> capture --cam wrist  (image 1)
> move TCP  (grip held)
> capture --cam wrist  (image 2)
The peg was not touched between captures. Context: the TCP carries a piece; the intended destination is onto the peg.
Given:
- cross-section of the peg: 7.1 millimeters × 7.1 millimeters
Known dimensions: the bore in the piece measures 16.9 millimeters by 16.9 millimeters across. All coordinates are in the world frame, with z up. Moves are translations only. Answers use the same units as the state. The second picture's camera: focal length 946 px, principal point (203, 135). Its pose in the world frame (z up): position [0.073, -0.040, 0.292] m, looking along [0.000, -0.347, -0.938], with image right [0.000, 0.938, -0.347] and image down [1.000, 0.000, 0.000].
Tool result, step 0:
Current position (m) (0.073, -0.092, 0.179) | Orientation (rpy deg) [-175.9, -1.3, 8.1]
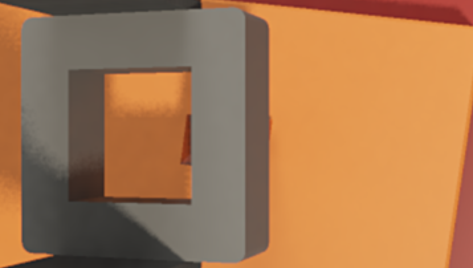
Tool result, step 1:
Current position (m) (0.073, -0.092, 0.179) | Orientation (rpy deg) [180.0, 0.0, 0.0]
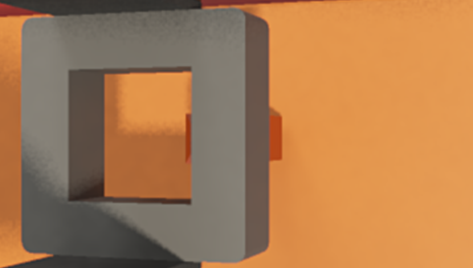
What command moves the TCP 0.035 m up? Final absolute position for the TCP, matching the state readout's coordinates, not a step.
(0.073, -0.092, 0.214)
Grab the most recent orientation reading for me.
[180.0, 0.0, 0.0]
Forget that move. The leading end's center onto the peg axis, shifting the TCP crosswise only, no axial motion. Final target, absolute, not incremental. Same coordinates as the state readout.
(0.073, -0.087, 0.179)
